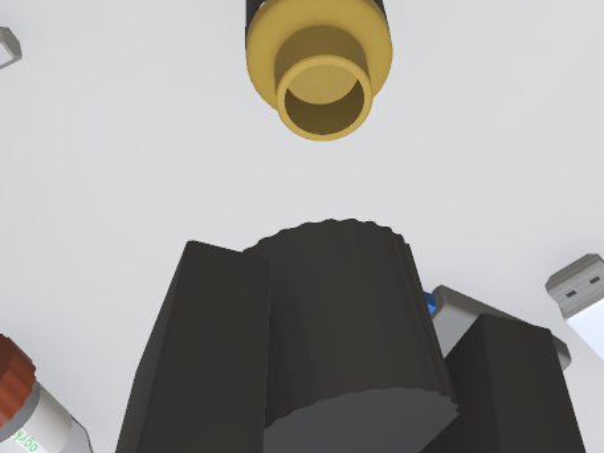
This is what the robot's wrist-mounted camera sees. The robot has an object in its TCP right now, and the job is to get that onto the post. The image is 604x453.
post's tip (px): [324, 100]
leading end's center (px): [316, 277]
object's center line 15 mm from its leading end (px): [344, 398]
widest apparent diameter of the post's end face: 98 px
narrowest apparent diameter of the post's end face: 86 px
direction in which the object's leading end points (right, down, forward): [-0.19, -0.84, 0.51]
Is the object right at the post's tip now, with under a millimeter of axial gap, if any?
no
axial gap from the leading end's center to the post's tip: 42.3 mm
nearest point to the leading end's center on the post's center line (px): [346, 292]
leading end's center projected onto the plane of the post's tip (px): [300, 87]
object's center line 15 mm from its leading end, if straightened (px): [324, 376]
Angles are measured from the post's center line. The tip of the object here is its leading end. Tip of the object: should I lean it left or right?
Right.
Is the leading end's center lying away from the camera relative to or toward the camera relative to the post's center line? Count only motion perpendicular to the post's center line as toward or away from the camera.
toward
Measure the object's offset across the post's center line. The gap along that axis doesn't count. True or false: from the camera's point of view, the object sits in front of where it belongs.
True
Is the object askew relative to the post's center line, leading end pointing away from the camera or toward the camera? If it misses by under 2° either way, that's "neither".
toward
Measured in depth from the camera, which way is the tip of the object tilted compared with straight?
Toward the camera
